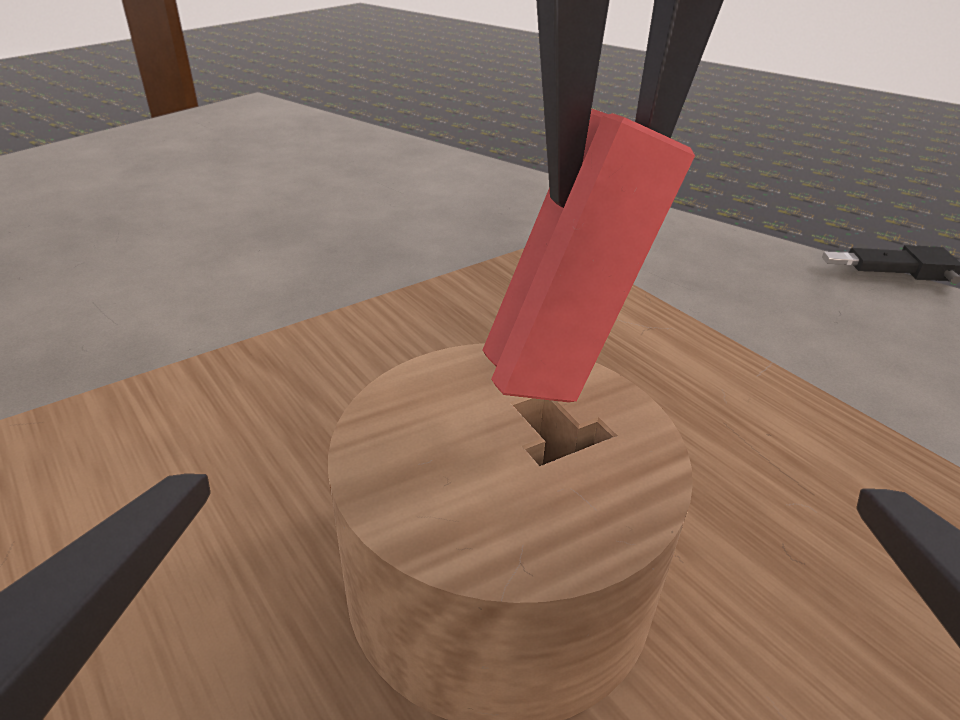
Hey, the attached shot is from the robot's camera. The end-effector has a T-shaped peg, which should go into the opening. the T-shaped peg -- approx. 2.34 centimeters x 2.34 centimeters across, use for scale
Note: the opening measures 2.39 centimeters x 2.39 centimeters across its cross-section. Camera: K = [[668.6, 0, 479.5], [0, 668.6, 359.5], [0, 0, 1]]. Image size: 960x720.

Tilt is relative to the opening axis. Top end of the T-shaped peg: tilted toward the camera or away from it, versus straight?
Away
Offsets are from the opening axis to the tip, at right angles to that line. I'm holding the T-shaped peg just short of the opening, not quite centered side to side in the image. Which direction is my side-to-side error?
Leftward.
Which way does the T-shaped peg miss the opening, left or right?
left
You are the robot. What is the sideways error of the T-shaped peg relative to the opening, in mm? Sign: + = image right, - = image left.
-11 mm
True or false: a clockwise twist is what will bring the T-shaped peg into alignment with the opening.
False
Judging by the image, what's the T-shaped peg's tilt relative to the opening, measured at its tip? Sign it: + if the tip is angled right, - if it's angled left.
-17°
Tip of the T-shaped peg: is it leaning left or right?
Left.
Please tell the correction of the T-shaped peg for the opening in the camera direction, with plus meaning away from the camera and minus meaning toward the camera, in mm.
+2 mm
